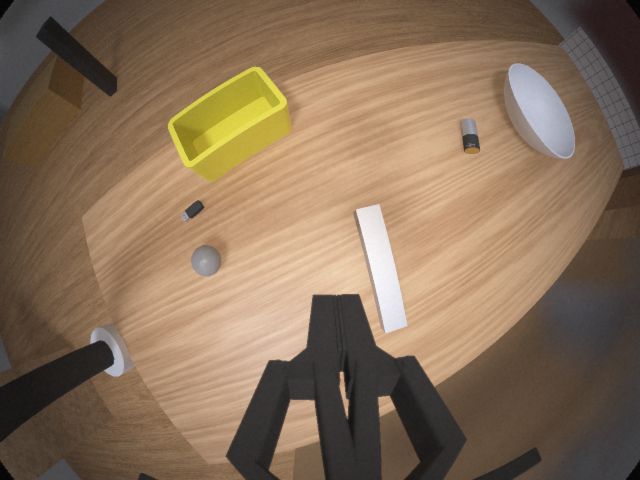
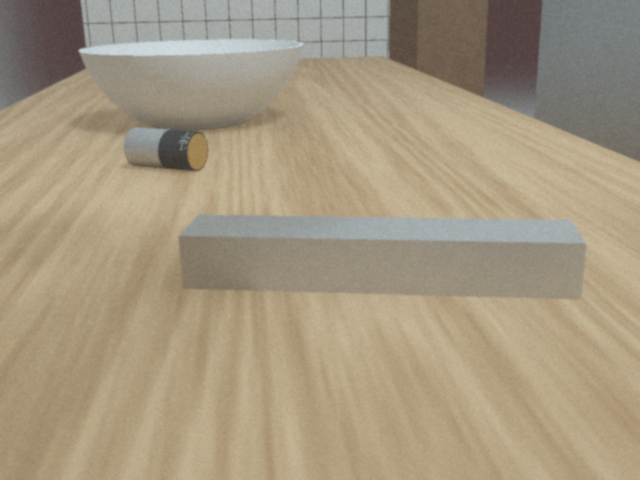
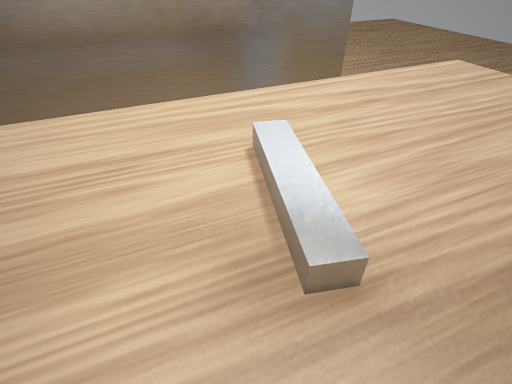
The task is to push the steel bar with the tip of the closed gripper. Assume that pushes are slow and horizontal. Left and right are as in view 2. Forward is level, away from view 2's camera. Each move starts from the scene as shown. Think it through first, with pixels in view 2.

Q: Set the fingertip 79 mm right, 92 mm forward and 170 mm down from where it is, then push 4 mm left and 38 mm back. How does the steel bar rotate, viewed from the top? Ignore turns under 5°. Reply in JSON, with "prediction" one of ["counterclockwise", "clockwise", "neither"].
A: Center of mass: (377, 254)
Path: (508, 234) to (520, 265)
Looking along the push, its line passes 55 mm left of the center of mass.
Pushing on the left turns it clockwise.
Answer: {"prediction": "clockwise"}

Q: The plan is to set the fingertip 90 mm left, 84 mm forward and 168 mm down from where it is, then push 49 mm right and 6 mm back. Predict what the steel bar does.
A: Center of mass: (377, 254)
Path: (109, 242) to (225, 245)
Looking along the push, its line passes 4 mm left of the center of mass.
That leaves almost no lever to turn it.
Answer: It slides along with almost no turn.
